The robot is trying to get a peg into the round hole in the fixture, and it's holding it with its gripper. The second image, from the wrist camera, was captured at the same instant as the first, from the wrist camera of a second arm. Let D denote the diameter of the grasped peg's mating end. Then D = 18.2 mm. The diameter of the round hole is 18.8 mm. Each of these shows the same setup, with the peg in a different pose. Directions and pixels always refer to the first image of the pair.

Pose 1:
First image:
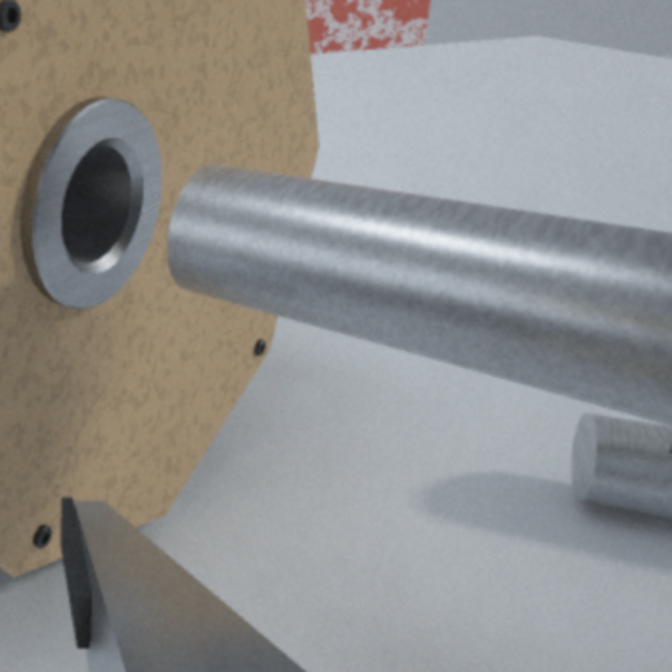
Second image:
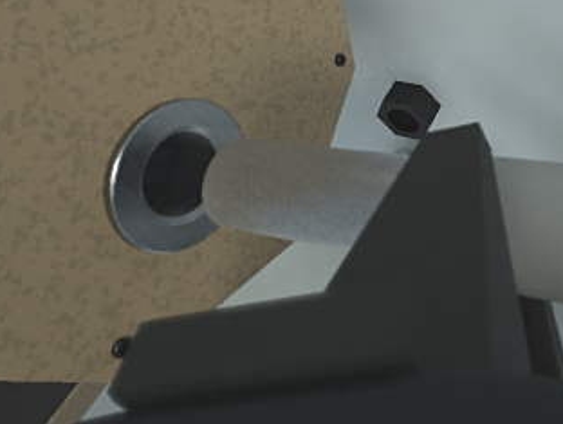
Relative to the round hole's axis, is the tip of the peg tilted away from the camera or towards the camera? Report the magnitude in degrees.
0.0 degrees
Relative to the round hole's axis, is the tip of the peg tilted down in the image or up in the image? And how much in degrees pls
0.0 degrees

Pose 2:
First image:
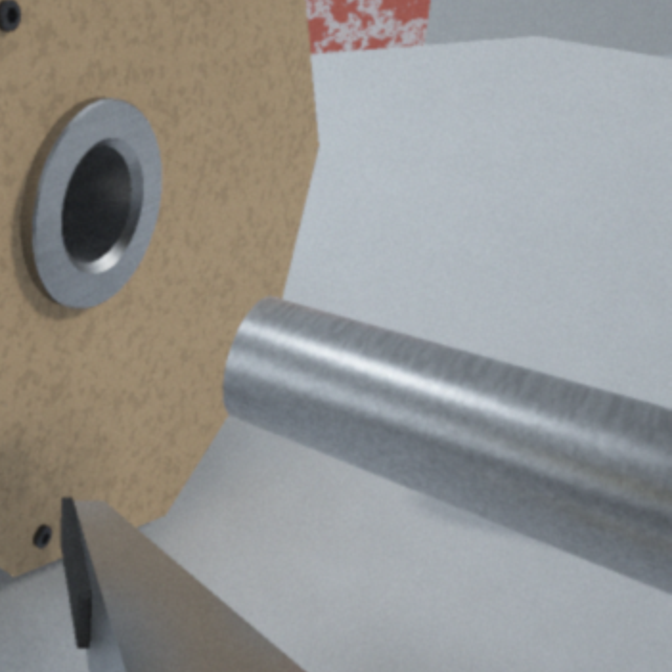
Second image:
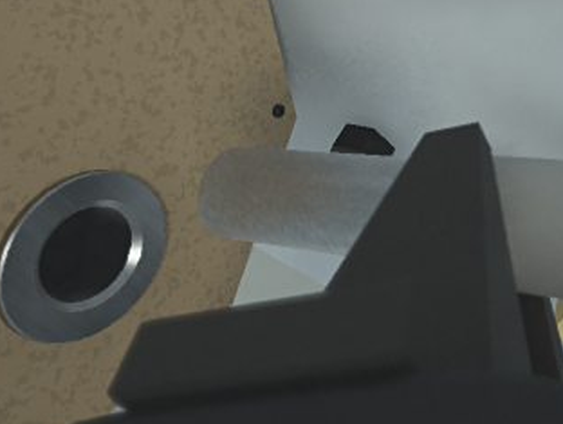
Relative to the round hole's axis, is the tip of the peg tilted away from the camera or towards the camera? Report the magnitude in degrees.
towards, 0.6 degrees
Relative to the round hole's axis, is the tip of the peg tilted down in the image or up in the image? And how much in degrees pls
up, 0.9 degrees

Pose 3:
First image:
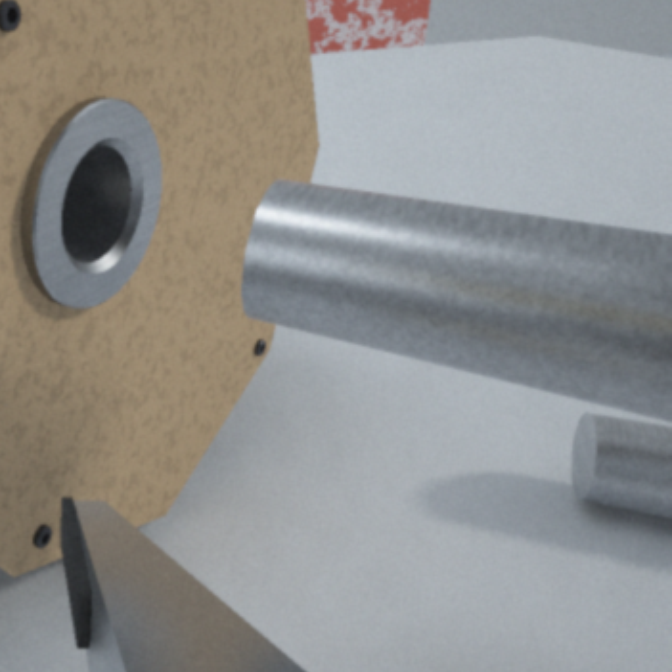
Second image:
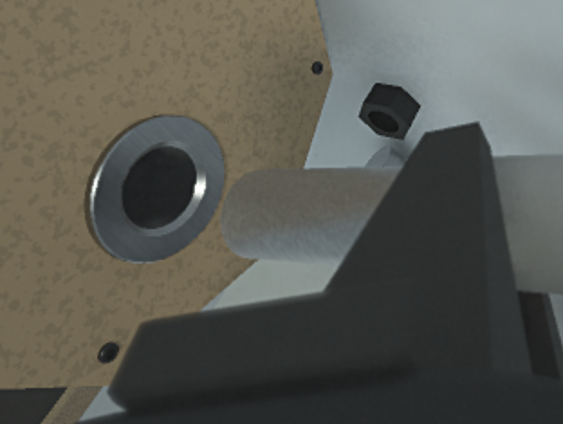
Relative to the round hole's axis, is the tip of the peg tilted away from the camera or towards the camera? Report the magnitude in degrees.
towards, 8.0 degrees
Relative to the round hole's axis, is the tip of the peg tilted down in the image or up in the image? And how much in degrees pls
down, 1.5 degrees

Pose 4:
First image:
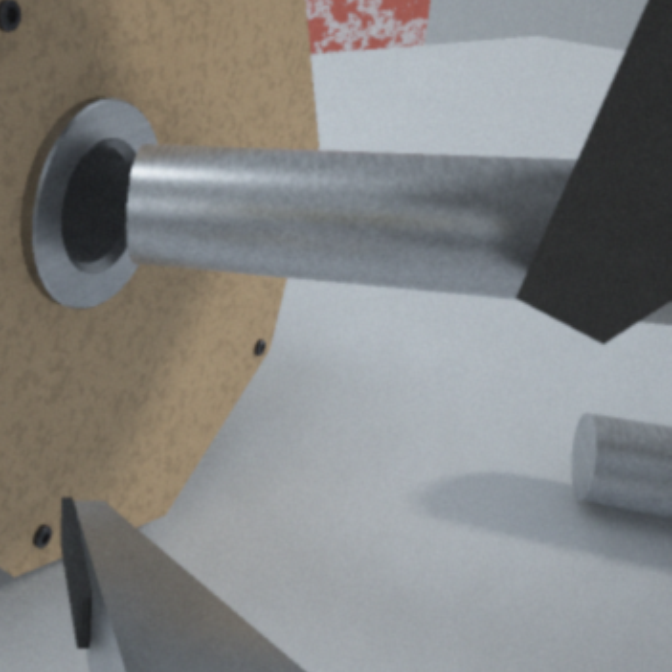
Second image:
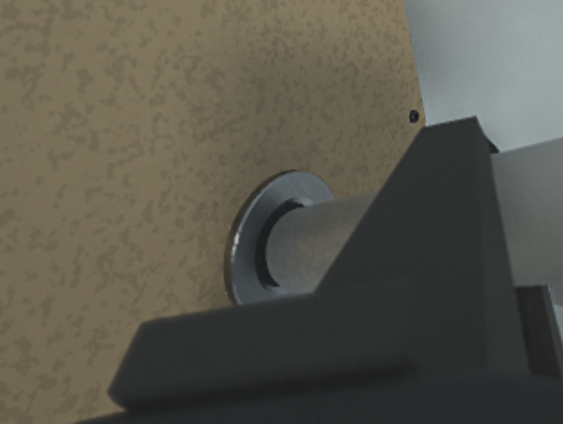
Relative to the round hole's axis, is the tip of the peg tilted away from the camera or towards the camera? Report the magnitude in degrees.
towards, 20.8 degrees
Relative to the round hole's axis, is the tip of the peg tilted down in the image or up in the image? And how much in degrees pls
down, 7.9 degrees
